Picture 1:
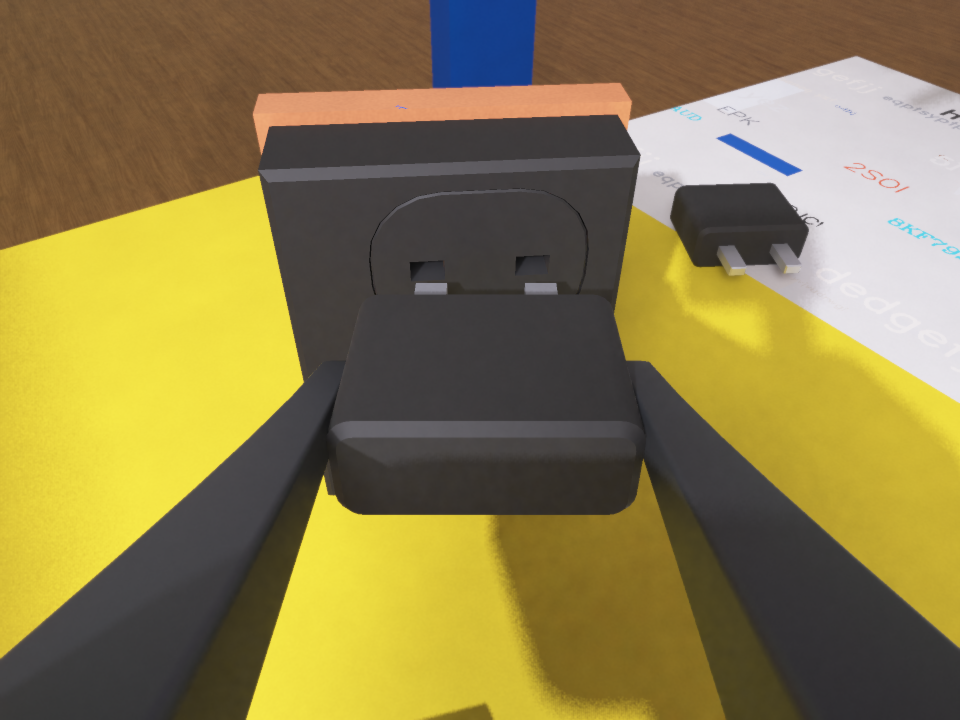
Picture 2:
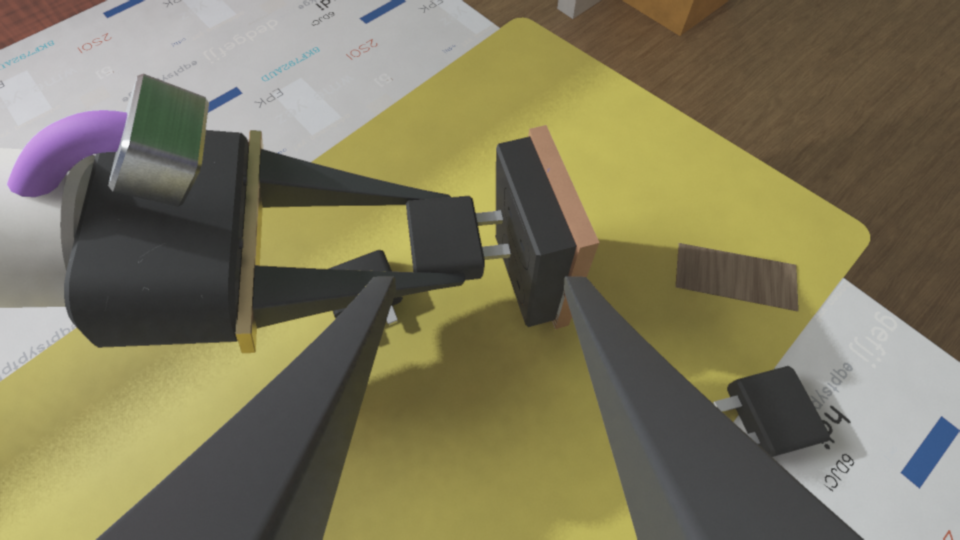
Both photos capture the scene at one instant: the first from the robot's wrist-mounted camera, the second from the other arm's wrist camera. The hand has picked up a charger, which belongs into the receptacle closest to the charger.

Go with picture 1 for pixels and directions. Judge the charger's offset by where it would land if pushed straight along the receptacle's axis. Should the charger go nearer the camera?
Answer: Yes
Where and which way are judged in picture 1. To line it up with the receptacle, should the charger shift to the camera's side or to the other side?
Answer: the camera's side
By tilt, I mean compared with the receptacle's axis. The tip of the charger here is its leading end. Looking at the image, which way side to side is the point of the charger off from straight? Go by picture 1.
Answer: Right
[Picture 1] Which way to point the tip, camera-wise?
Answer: Toward the camera.
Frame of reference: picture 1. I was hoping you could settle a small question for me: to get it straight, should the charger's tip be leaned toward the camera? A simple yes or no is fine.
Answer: Yes
